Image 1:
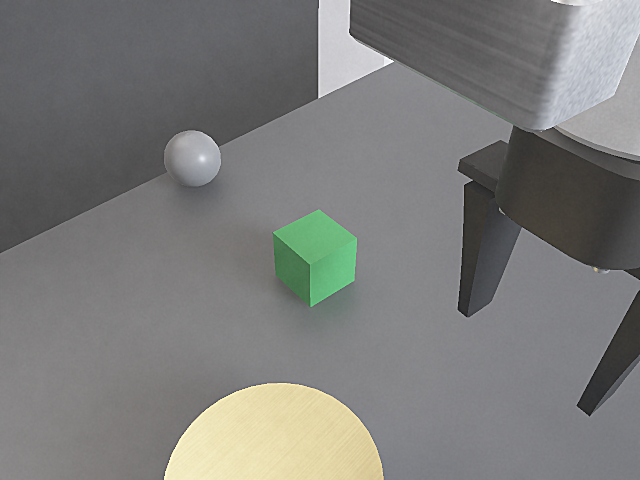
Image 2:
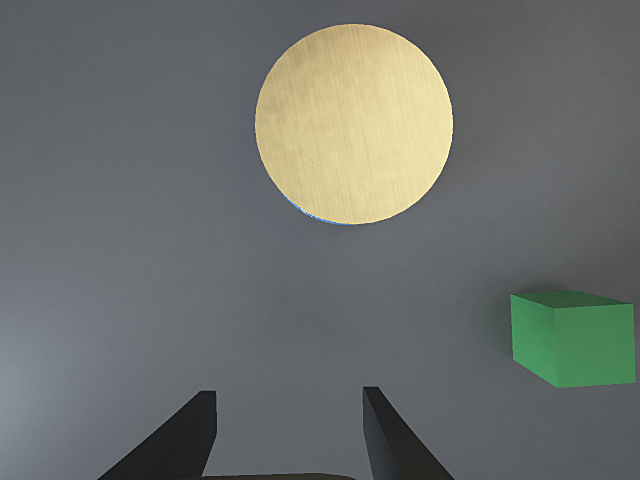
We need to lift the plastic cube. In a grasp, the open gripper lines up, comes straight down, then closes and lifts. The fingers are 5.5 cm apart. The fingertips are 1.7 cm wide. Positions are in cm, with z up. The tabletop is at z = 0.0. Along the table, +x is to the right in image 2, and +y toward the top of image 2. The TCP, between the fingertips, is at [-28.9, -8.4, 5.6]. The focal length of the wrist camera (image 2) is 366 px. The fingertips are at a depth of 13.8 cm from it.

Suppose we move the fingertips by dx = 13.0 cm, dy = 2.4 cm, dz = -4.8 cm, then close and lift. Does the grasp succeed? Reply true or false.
true

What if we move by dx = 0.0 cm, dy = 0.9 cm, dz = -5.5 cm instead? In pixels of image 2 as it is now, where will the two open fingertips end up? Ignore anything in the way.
[243, 342] and [348, 340]

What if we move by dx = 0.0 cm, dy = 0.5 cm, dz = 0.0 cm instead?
[216, 399] and [362, 395]

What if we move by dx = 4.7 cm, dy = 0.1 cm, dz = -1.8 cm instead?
[339, 388] and [466, 385]

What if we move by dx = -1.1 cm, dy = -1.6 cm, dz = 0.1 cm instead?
[185, 456] and [333, 452]
